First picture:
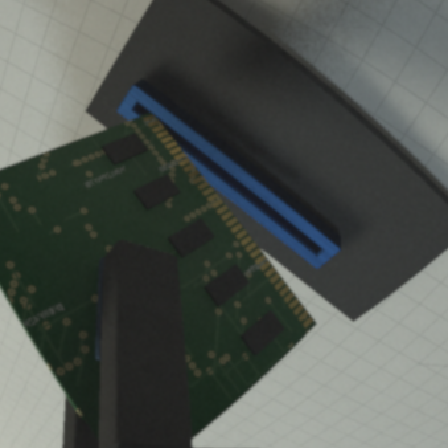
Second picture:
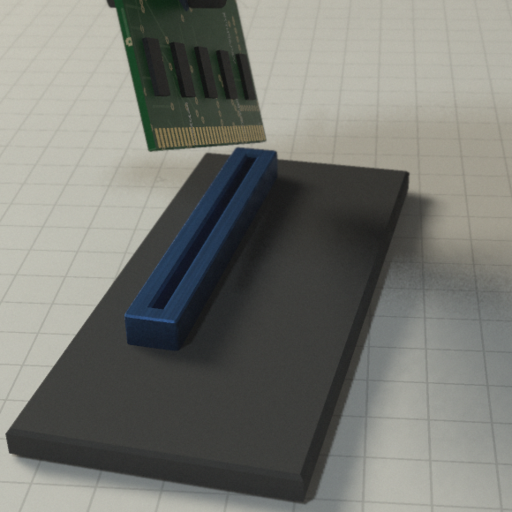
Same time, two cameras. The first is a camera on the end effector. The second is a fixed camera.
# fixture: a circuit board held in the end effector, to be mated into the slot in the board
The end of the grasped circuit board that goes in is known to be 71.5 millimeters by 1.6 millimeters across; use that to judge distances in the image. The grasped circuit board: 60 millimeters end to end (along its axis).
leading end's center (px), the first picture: (231, 214)
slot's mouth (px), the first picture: (231, 181)
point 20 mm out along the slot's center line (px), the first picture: (217, 215)
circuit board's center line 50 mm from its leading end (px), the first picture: (67, 312)
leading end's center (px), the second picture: (216, 146)
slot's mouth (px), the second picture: (210, 222)
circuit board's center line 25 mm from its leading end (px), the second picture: (190, 28)
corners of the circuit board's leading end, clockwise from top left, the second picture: (151, 151), (159, 149), (265, 141), (258, 143)
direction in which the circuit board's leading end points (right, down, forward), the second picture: [0.21, 0.97, 0.11]
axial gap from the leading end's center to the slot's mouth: 20 mm
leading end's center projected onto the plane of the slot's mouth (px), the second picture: (220, 228)
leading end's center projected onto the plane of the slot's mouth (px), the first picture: (244, 179)
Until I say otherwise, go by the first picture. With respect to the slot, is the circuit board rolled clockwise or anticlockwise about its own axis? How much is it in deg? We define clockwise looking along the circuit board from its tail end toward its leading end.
anticlockwise, 1.0°
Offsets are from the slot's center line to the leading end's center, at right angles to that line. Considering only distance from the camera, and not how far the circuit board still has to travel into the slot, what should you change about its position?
Move it farther from the camera
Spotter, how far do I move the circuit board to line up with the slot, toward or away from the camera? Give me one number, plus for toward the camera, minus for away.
-2 mm
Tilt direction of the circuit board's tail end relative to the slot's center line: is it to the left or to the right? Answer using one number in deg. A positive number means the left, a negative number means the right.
+26.8
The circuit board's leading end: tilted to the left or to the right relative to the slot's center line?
right
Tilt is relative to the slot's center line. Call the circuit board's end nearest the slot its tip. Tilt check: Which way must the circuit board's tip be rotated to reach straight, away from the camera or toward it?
The tip must be rotated 10.6° away from the camera.
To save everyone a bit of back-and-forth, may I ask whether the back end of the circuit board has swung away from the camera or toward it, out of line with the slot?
Away
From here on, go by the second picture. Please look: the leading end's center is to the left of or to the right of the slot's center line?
right
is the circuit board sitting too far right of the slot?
yes
